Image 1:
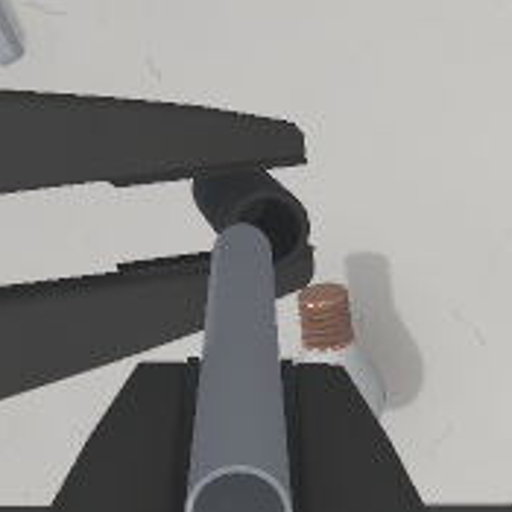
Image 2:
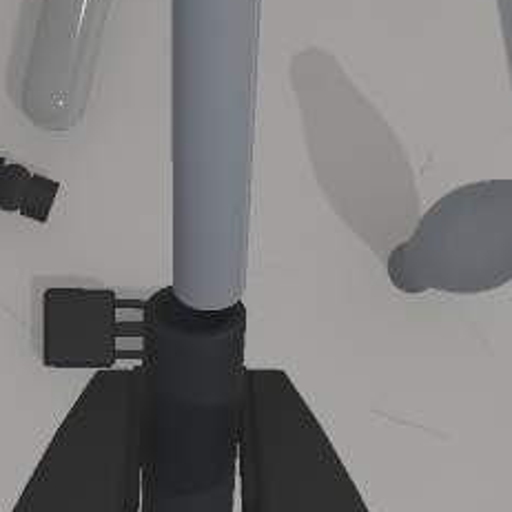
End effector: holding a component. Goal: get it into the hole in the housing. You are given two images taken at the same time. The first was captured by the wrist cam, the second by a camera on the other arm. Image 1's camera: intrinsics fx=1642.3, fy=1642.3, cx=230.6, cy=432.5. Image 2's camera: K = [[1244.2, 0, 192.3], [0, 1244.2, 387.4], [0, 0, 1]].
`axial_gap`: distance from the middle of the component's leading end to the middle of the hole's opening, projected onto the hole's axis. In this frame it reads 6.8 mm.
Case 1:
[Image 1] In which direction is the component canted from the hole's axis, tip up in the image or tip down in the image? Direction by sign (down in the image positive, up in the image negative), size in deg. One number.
1
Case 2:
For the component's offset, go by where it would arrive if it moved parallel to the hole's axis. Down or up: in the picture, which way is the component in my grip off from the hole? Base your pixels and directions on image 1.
down
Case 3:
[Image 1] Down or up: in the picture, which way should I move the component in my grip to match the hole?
up
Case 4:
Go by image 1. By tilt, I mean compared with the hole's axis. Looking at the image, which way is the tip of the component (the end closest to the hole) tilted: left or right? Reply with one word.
right
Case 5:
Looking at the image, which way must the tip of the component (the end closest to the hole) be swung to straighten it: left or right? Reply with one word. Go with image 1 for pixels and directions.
left
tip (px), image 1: (242,252)
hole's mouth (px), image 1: (268,230)
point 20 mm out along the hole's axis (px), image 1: (292,257)
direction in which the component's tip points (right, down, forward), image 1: [0.01, -0.29, 0.96]
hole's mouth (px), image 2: (194,309)
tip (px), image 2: (209,285)
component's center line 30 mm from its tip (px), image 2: (214,56)
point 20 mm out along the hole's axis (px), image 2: (200,161)
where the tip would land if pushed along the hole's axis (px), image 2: (207,333)
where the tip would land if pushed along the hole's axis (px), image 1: (235,243)
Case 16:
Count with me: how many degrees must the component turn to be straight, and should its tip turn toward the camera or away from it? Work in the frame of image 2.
9 degrees, toward the camera.
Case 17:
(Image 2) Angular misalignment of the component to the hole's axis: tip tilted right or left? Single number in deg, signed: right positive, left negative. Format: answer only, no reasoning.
1
